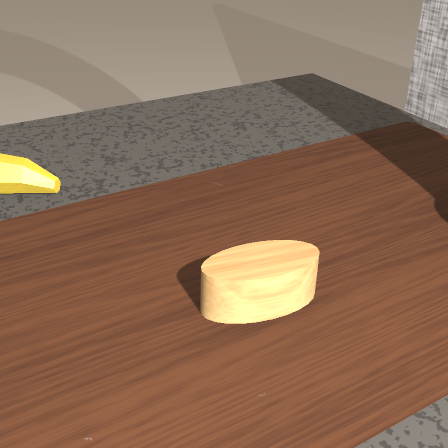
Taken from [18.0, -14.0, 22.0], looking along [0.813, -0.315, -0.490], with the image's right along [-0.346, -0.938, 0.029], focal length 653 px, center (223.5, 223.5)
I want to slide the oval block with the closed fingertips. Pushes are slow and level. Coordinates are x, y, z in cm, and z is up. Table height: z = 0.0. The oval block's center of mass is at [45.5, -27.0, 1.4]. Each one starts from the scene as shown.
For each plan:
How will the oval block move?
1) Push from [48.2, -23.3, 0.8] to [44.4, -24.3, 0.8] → It slides, and turns counterclockwise by about 30° (seen from above).
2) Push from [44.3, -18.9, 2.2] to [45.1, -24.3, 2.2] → It slides along with almost no turn.
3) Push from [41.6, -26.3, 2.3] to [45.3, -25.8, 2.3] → It slides, and turns clockwise by about 30° (seen from above).
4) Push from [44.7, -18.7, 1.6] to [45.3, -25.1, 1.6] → It slides along with almost no turn.
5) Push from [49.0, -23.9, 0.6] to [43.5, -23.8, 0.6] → It slides, and turns counterclockwise by about 35° (seen from above).
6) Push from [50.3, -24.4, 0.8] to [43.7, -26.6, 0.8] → It slides, and turns counterclockwise by about 45° (seen from above).
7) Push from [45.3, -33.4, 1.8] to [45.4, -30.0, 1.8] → It slides along with almost no turn.
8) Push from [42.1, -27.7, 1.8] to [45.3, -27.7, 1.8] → It slides, and turns counterclockwise by about 20° (seen from above).
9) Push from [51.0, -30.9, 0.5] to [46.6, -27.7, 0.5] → It slides along with almost no turn.
